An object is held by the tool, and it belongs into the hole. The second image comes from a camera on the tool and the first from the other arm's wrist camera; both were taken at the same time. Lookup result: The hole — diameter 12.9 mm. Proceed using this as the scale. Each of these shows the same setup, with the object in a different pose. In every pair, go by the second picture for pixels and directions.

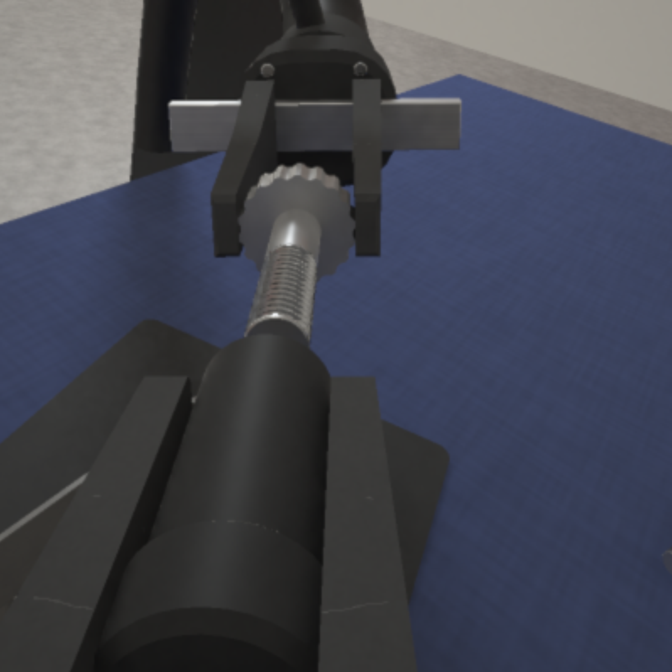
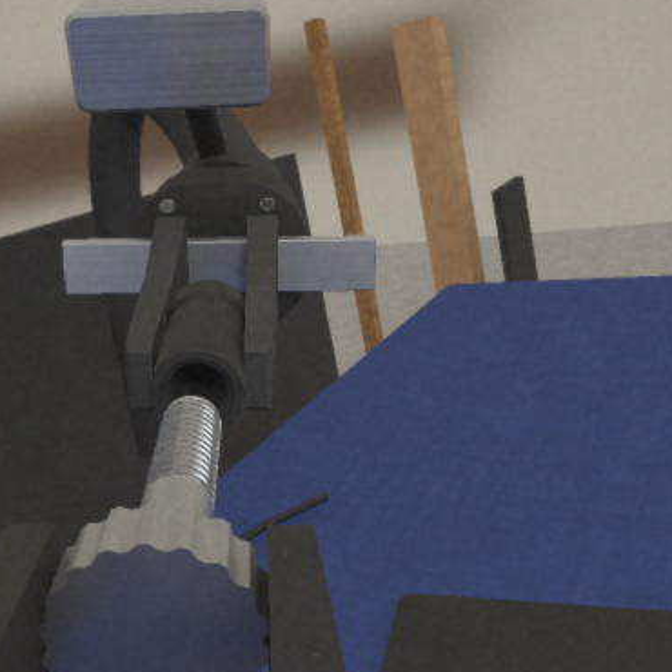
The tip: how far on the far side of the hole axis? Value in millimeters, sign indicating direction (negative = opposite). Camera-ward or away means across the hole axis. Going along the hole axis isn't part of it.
0.0
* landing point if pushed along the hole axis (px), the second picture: (196, 394)
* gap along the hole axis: 11.8 mm

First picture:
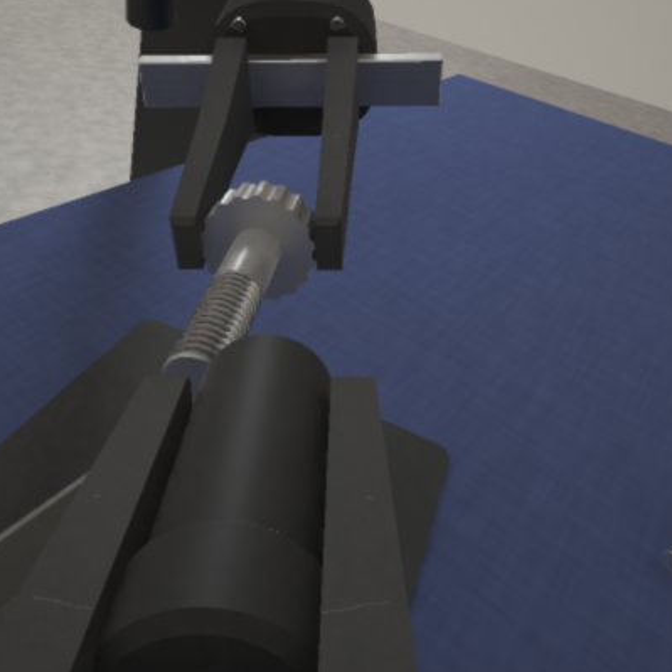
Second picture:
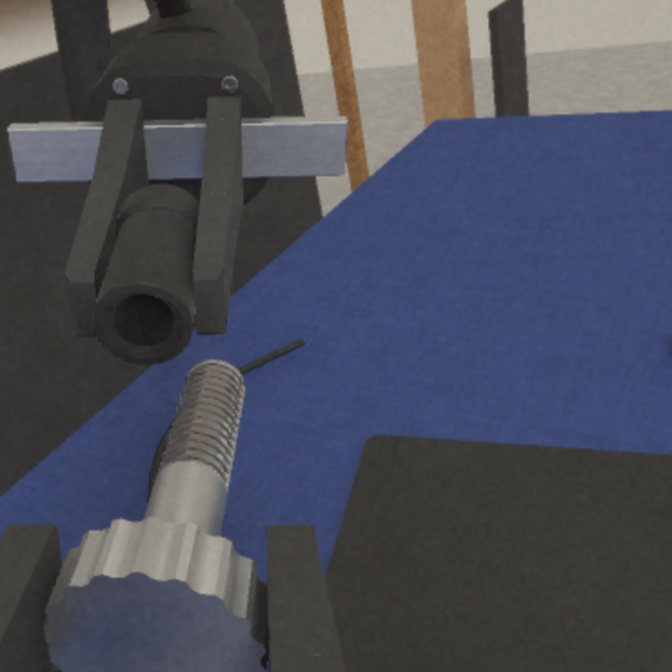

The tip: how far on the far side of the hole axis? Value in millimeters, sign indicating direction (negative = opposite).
4.0
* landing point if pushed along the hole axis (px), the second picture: (217, 350)
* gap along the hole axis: 10.5 mm

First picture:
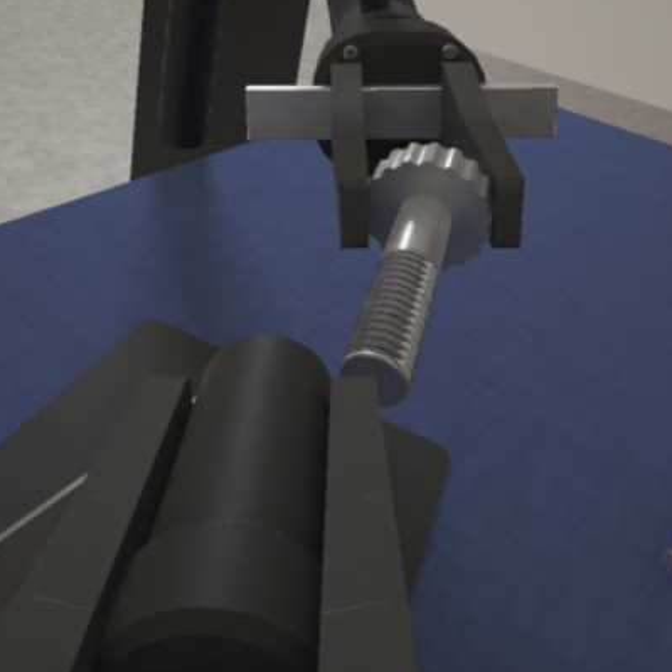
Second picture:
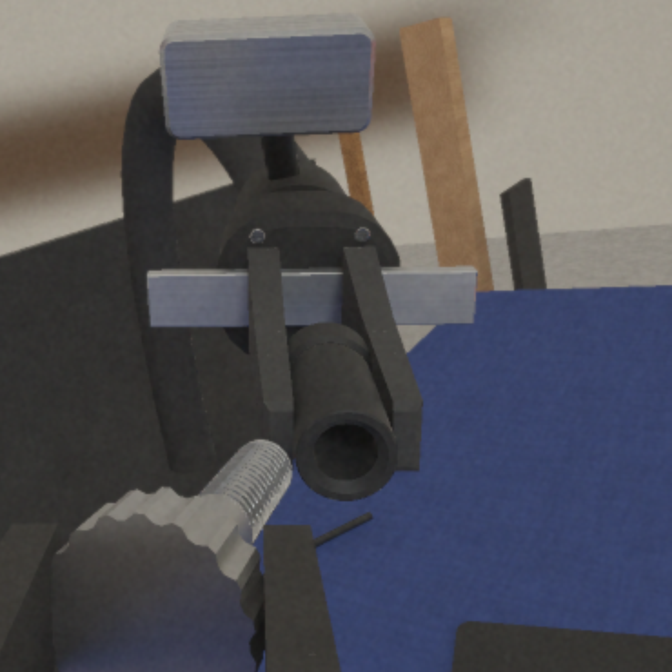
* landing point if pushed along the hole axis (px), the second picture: (263, 460)
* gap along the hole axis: 2.9 mm
